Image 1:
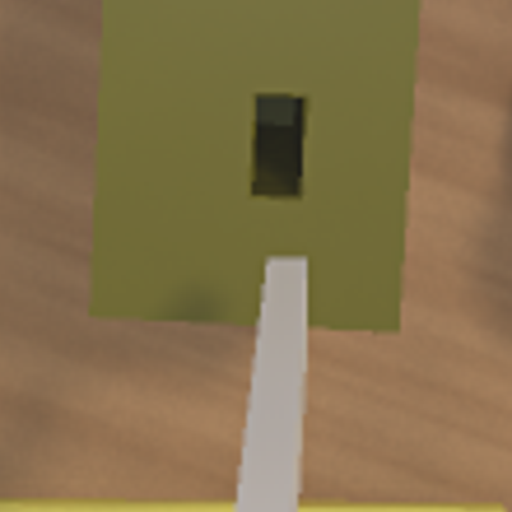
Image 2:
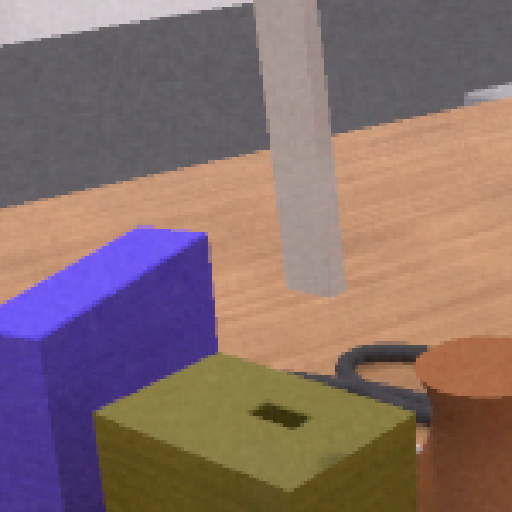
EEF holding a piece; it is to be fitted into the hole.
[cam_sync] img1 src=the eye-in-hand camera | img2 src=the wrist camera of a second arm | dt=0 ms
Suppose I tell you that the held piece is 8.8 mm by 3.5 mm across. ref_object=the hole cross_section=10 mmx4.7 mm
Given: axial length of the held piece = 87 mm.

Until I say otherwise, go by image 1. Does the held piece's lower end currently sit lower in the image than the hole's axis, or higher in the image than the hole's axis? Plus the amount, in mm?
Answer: 9 mm lower
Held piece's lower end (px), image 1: (287, 307)
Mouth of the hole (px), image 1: (278, 147)
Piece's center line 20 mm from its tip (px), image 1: (280, 381)
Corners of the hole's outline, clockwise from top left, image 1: (257, 95), (306, 98), (300, 199), (251, 196)
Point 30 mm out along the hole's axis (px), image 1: (283, 230)
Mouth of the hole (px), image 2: (279, 414)
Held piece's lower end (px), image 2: (316, 289)
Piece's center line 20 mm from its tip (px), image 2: (302, 163)
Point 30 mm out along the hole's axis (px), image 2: (266, 239)
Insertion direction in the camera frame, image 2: [0.10, 0.95, 0.31]
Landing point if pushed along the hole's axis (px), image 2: (324, 426)
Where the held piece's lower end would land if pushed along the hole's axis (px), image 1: (283, 235)
